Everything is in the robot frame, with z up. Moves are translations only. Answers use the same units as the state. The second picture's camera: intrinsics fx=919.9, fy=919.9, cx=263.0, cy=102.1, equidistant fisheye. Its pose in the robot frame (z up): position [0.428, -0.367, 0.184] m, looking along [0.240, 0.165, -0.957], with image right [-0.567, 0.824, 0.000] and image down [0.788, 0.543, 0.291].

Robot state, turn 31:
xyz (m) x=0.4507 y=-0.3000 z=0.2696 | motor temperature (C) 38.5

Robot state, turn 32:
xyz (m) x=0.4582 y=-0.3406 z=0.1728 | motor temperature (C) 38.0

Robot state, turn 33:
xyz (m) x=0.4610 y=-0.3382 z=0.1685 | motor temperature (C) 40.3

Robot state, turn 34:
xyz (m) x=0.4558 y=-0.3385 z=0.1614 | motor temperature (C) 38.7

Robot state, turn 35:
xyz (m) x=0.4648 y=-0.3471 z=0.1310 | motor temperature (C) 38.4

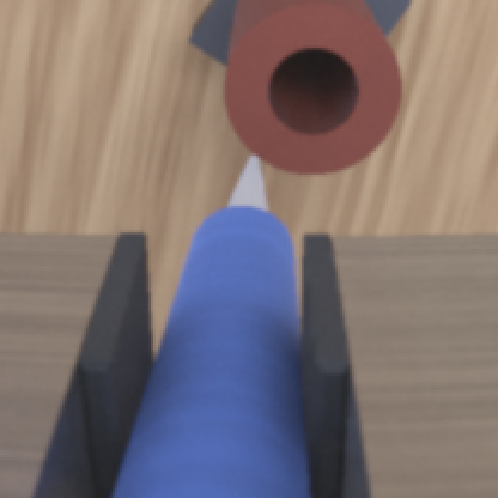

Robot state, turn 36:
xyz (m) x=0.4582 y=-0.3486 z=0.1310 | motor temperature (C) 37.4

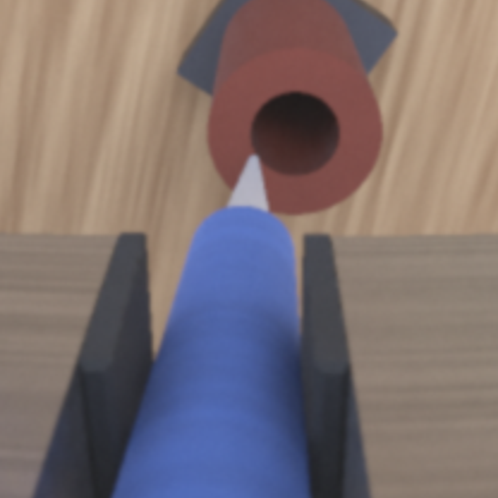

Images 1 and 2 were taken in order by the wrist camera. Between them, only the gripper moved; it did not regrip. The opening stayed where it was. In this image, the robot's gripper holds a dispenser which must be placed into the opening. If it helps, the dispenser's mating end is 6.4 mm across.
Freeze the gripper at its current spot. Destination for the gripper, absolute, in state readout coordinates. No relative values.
x=0.4582 y=-0.3486 z=0.1310
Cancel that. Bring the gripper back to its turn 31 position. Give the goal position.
x=0.4507 y=-0.3000 z=0.2696
